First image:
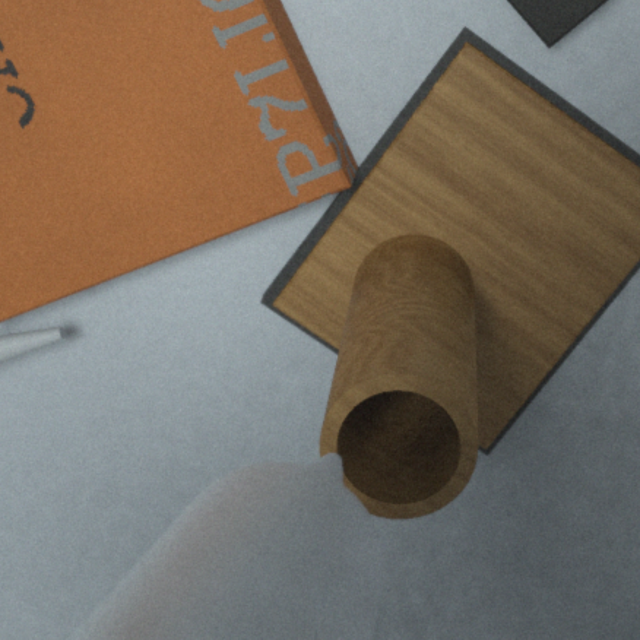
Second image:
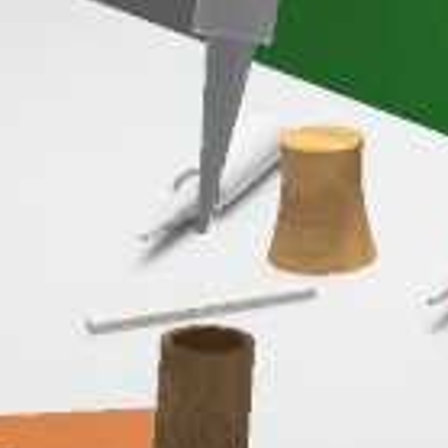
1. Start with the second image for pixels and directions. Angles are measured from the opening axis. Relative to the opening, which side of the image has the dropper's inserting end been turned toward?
Left

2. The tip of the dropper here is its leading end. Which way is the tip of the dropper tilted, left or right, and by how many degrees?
Left, 5 degrees

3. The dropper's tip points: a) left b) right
a

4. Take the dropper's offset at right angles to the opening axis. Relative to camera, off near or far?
Far

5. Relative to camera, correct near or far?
Near

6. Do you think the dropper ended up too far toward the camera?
No

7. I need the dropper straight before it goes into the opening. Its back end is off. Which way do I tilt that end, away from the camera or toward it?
Toward the camera.

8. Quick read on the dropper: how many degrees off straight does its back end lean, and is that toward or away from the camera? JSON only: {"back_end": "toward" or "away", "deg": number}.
{"back_end": "away", "deg": 14}

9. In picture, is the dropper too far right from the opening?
No

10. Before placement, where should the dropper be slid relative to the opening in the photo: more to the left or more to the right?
It should be slid more to the right.

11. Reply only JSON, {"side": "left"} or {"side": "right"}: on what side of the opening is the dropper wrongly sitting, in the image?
{"side": "left"}
